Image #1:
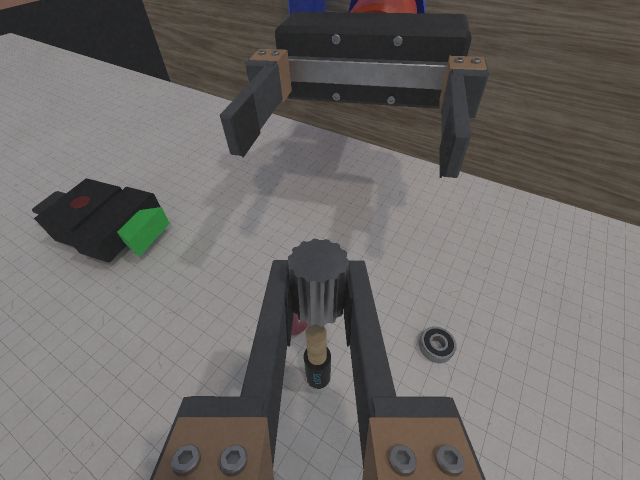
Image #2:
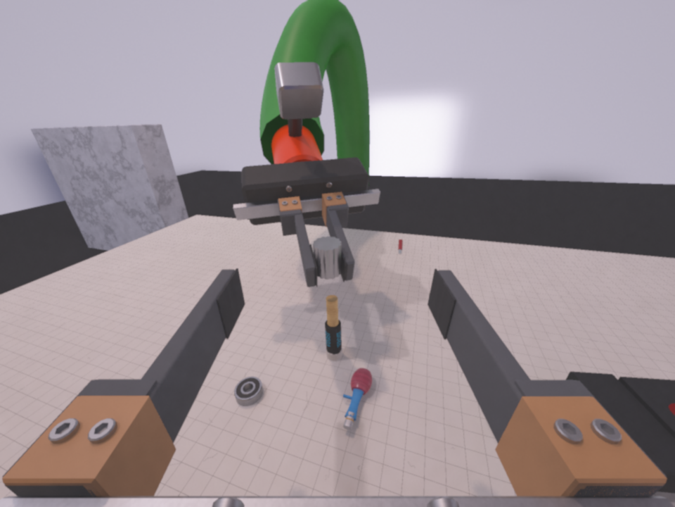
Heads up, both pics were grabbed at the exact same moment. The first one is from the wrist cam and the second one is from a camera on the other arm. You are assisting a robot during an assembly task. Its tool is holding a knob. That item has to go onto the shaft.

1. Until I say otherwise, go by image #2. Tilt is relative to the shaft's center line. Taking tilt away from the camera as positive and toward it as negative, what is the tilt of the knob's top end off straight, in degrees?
-5.7°
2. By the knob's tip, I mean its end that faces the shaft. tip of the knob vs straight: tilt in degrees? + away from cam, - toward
+5.7°
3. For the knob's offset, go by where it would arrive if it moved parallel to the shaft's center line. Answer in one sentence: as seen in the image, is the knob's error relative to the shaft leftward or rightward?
Its error is leftward.
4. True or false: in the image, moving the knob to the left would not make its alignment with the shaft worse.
False
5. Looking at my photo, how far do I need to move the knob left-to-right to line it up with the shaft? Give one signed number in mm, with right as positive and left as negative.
+2 mm
